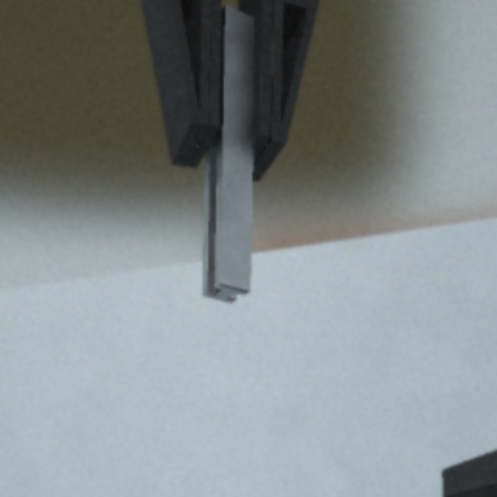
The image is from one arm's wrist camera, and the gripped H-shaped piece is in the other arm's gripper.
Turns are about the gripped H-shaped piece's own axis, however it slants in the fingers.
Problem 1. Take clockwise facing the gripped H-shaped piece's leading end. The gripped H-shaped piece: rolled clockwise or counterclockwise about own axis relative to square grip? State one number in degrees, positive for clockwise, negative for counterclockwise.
+13
